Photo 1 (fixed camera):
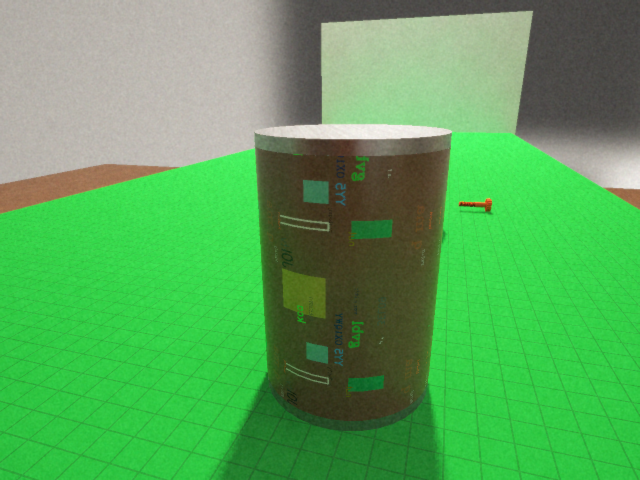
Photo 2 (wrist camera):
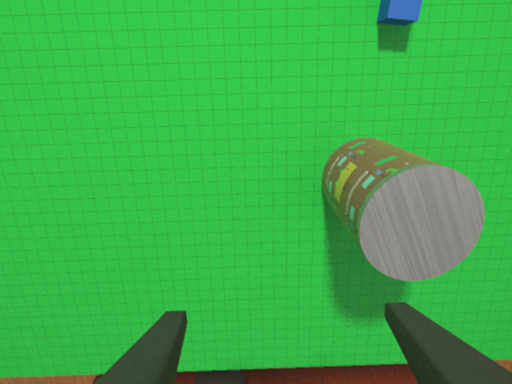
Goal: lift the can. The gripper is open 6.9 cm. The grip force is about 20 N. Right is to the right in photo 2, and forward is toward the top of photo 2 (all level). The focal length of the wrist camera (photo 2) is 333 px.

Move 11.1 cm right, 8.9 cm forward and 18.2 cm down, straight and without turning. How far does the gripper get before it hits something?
All the way

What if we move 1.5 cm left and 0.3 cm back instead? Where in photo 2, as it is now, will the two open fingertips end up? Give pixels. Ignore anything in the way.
[144, 324] and [340, 317]

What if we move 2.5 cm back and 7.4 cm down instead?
[212, 269] and [330, 265]
